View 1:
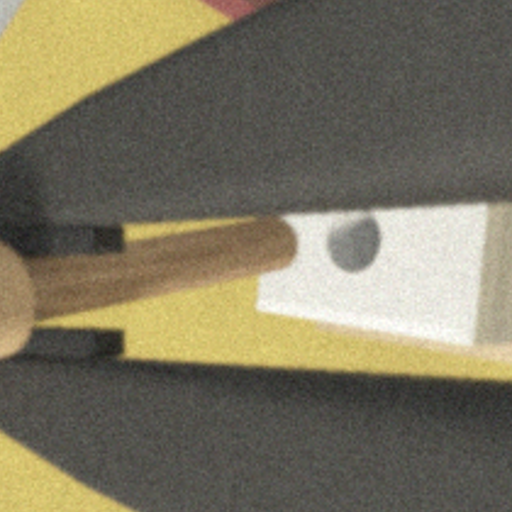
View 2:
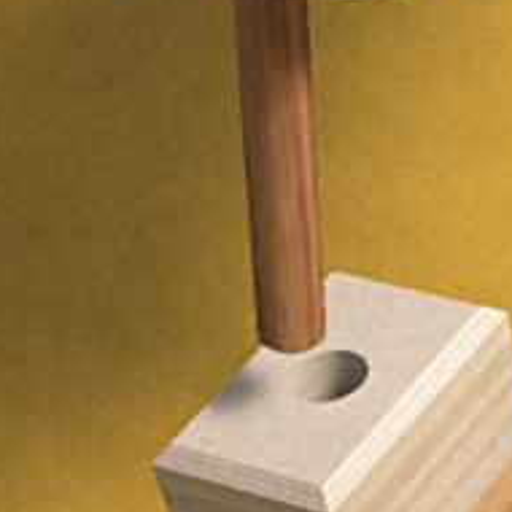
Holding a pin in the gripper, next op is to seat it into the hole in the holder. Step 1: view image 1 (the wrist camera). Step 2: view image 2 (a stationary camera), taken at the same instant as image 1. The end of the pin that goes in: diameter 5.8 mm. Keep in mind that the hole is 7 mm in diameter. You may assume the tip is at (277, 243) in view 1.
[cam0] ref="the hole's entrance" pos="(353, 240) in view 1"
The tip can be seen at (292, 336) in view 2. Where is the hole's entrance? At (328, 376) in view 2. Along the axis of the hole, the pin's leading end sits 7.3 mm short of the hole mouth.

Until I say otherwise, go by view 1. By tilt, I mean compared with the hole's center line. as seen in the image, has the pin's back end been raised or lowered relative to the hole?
it's been lowered.
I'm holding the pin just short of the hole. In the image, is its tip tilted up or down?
Up
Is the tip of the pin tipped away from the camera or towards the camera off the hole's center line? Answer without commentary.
Away
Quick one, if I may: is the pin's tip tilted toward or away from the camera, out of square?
Away
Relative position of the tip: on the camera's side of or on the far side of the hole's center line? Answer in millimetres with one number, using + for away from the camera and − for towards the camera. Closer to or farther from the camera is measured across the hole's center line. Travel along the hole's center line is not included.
4
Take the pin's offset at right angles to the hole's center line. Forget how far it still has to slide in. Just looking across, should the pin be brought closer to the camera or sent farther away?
closer
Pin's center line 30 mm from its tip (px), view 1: (83, 280)
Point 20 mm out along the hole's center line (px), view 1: (216, 236)
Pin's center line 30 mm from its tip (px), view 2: (271, 20)
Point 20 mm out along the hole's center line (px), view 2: (273, 187)
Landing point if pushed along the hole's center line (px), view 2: (312, 404)
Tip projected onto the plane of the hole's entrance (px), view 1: (324, 244)
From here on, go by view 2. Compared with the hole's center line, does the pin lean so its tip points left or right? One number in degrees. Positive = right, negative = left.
-10
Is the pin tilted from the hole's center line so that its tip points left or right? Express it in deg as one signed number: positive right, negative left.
-10
